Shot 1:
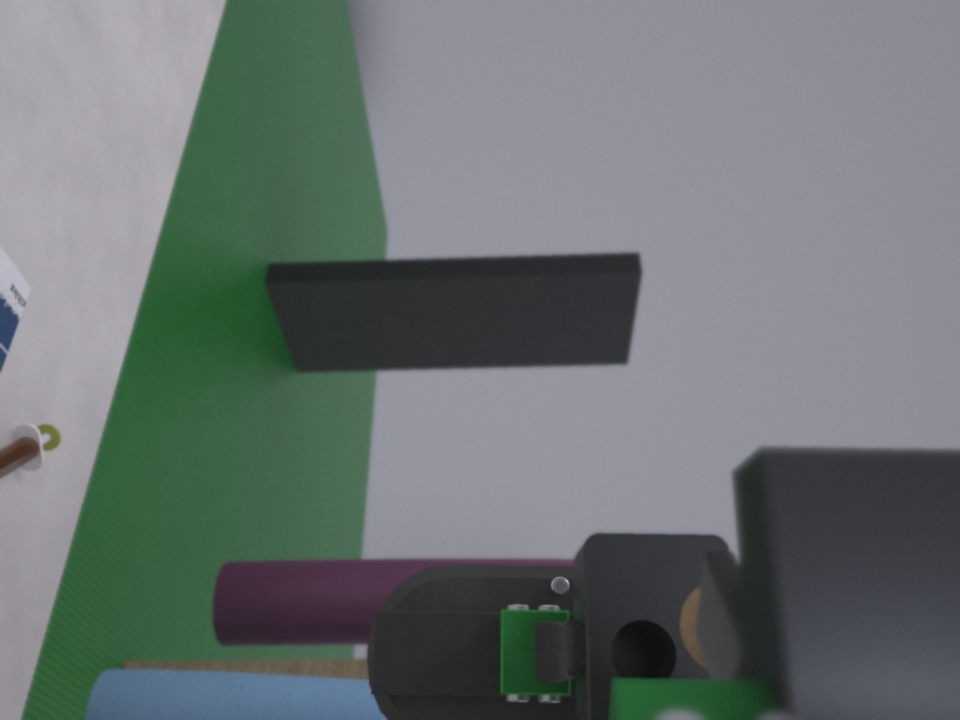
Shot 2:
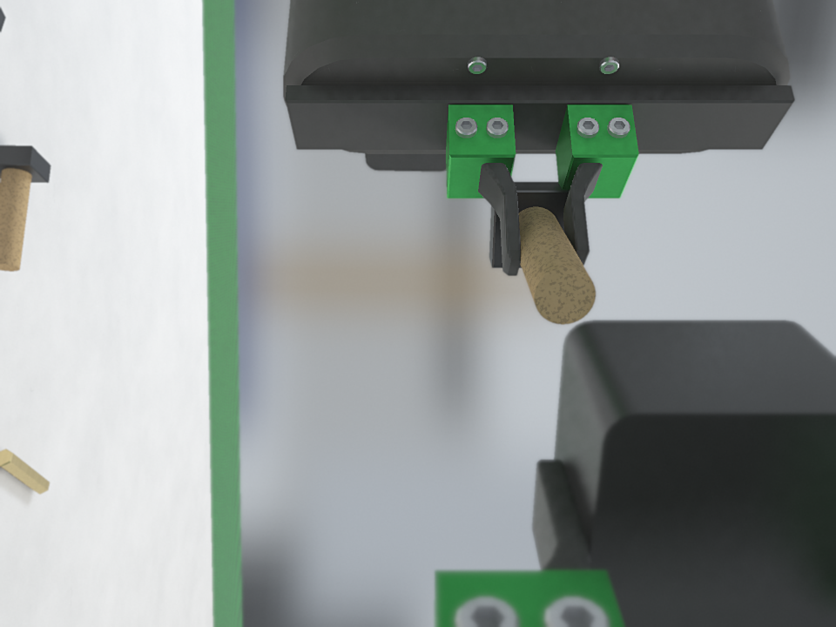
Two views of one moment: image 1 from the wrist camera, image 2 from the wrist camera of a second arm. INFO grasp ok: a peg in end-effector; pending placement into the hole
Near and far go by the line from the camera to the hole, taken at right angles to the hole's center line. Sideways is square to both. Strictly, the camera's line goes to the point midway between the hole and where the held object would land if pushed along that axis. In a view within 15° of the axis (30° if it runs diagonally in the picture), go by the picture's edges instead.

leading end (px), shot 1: (727, 627)
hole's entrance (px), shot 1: (643, 653)
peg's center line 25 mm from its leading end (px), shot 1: (781, 613)
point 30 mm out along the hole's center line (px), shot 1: (671, 647)
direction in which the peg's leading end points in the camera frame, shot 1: [0.00, 0.34, 0.94]
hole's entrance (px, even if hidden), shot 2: (638, 459)
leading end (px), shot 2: (565, 296)
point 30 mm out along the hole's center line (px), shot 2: (594, 363)
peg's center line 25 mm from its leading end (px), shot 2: (547, 259)
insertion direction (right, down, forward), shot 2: [0.00, 0.39, -0.92]
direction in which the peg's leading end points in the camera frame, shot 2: [0.00, 0.39, -0.92]
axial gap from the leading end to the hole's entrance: 65.4 mm
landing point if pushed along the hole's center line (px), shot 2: (644, 467)
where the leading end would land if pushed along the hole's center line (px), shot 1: (648, 647)
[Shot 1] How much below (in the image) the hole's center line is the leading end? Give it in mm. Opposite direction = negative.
-1.3
